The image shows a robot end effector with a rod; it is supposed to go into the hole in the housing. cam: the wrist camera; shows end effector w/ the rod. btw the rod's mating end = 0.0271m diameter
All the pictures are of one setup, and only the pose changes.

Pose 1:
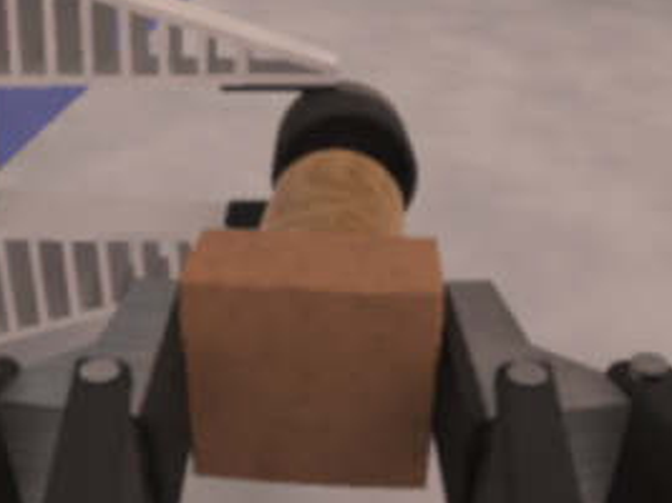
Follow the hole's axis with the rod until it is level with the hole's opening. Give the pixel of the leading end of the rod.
[335, 192]

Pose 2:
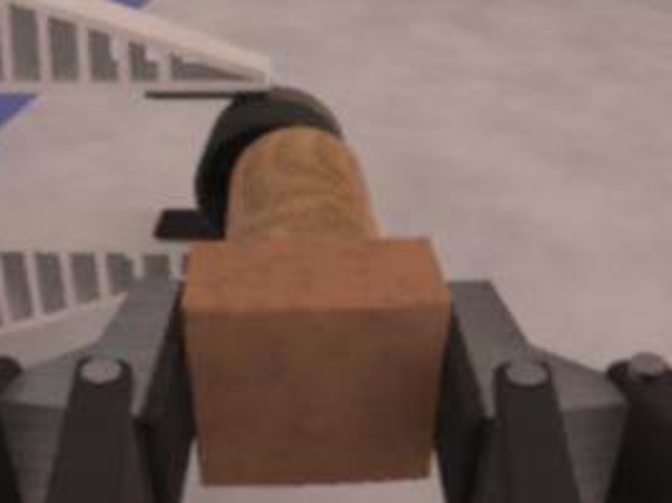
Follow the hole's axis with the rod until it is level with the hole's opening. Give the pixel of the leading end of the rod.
[298, 187]

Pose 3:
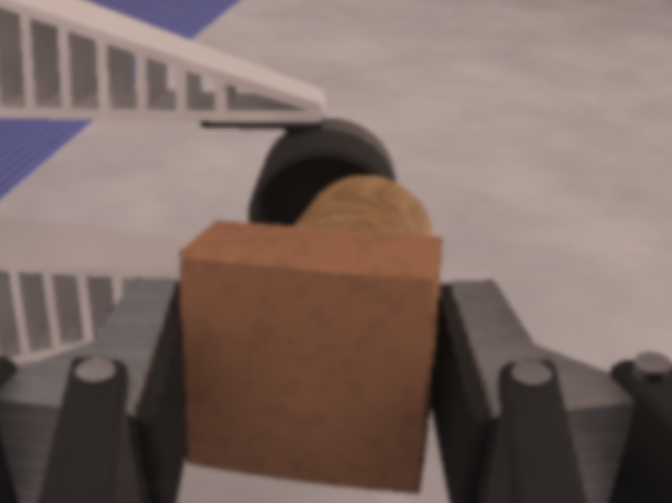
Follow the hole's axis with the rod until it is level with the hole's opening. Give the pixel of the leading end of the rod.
[367, 234]

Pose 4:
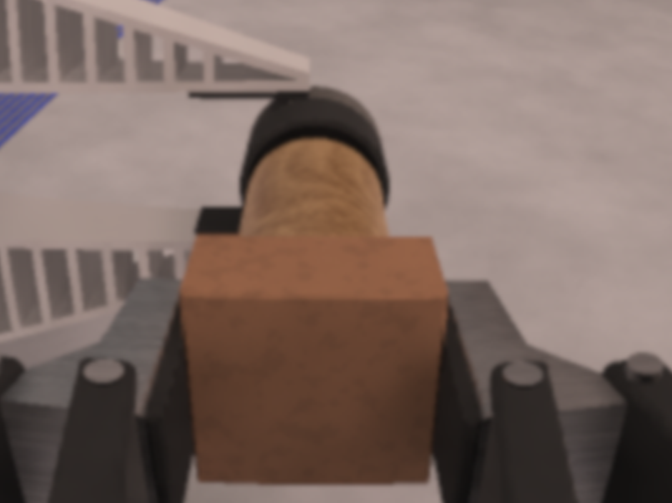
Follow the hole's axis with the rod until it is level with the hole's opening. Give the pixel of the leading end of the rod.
[314, 189]

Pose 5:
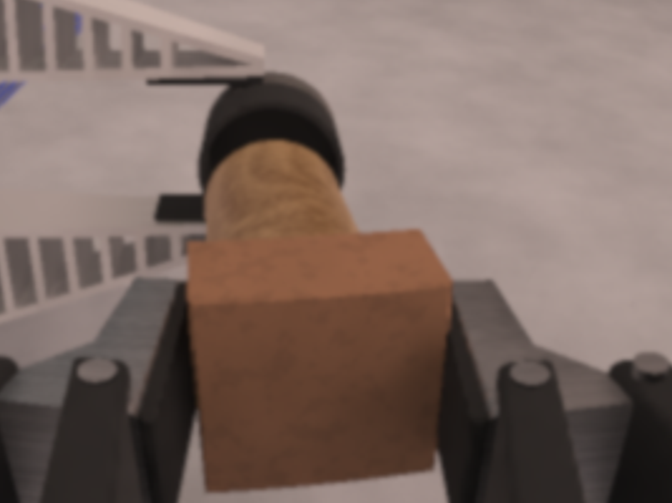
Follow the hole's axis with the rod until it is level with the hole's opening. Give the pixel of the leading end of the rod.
[271, 183]
